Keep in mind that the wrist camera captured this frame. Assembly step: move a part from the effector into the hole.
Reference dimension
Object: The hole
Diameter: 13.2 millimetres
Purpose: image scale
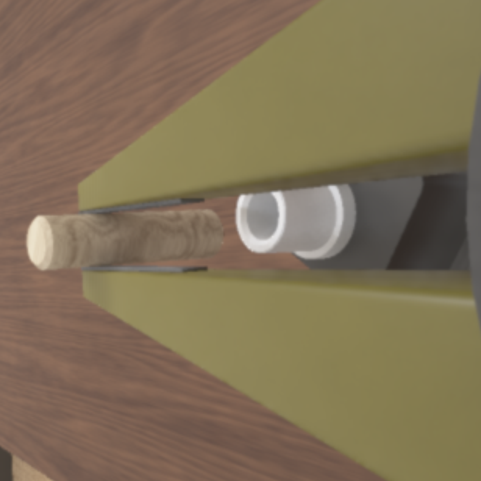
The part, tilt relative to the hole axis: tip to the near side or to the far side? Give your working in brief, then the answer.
If it were straight, the part would be seen about 55° from end-on
It's seen about 52° from end-on
Its back end leans 55 - 52 = 3° to the near side, so its tip points to the far side
So: far side
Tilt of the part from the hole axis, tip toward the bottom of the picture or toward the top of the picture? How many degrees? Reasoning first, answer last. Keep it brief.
Tip at [211, 233]
50 mm back along its center line: [38, 243]
If it were straight, that would be at [33, 238]
The difference has a component of 4.8 px toward the bottom of the picture
At about 4.24 px/mm, that's 4.8 / 4.24 = 1.1 mm
Its back end leans asin(1.1 / 50) = 1° that way, so its tip points toward the top of the picture
So: 1° up
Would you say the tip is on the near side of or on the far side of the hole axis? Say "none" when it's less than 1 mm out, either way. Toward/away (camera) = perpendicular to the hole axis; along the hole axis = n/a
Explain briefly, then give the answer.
Tip at [211, 233], hole at [258, 215]
Gap along the axis ≈ 10.1 mm
Pushed straight in, it lands at [243, 232]
Its miss has a component of 15.7 px to the far side
Scale that way ≈ 2.44 px/mm
Offset = 15.7 / 2.44 = 6.4 mm
So: far side
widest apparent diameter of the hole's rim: 51 px
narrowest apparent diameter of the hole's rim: 33 px
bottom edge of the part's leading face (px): [211, 252]
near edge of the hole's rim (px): [276, 214]
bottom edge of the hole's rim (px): [259, 240]
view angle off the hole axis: 52°
